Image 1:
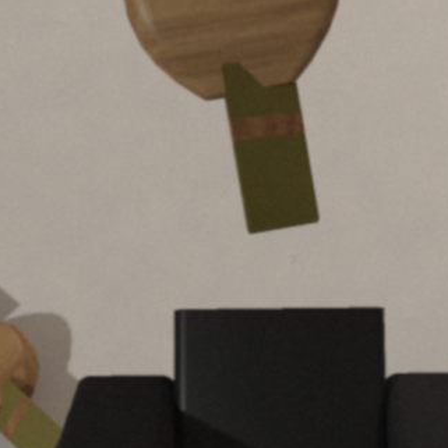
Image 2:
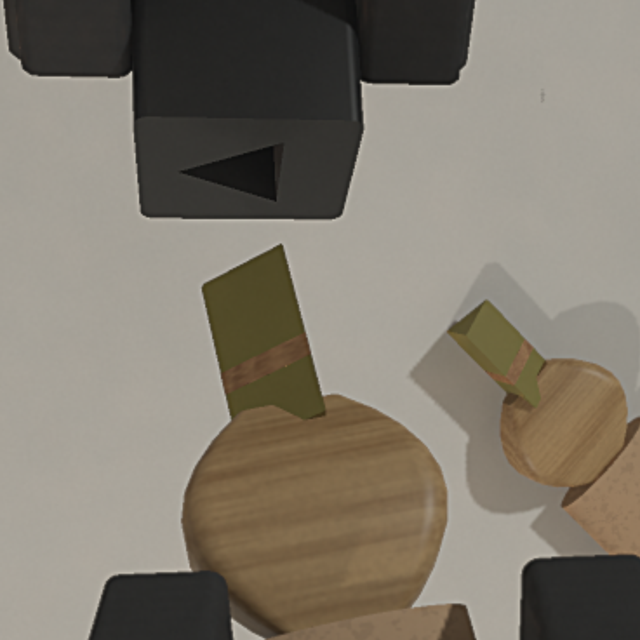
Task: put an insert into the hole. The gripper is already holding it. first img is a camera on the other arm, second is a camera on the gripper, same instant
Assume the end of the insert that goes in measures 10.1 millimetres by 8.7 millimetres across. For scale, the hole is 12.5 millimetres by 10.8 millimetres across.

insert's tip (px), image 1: (272, 230)
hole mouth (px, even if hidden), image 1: (279, 316)
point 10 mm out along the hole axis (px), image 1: (278, 232)
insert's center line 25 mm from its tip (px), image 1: (237, 23)
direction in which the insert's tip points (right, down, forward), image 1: [0.17, 0.98, 0.06]
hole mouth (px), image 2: (246, 172)
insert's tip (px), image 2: (255, 275)
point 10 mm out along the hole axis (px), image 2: (249, 260)
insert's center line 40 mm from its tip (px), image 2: (342, 629)
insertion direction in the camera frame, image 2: [-0.06, -0.97, 0.24]
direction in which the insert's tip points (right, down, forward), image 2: [-0.23, -0.89, 0.38]
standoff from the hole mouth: 10.7 mm
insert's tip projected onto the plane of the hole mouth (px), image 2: (251, 183)
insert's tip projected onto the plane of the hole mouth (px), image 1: (273, 318)

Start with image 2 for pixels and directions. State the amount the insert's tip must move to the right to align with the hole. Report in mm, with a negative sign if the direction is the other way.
-0.5

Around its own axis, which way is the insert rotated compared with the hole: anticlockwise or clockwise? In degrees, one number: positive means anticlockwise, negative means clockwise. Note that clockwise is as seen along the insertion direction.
3

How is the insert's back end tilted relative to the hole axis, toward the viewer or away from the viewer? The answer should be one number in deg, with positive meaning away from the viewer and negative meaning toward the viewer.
-10

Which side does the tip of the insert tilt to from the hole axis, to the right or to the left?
left

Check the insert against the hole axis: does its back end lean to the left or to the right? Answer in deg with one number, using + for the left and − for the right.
-10

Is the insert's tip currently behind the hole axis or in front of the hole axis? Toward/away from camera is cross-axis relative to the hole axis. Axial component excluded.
behind

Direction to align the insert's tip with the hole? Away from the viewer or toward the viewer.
toward
